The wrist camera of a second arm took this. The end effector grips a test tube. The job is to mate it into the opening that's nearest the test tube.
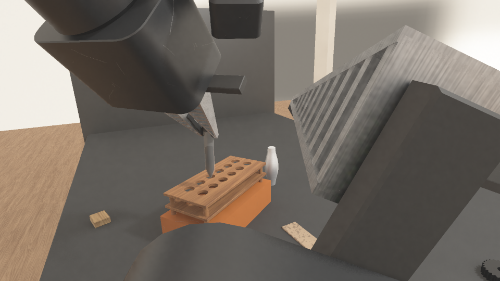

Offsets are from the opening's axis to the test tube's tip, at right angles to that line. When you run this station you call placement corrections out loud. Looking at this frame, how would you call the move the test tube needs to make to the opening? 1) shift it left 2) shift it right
2

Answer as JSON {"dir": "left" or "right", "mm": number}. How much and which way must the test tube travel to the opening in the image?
{"dir": "right", "mm": 2.0}
